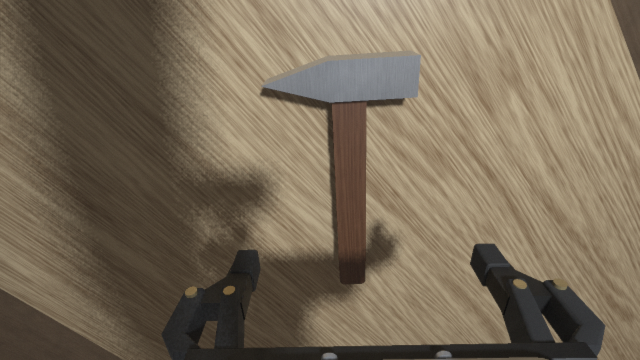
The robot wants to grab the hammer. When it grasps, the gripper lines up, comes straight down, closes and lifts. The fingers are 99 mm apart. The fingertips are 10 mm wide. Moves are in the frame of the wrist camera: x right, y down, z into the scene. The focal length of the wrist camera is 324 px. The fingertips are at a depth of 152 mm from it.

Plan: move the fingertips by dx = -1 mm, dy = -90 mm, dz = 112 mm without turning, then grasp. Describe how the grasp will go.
It's held firmly, and lifts cleanly.
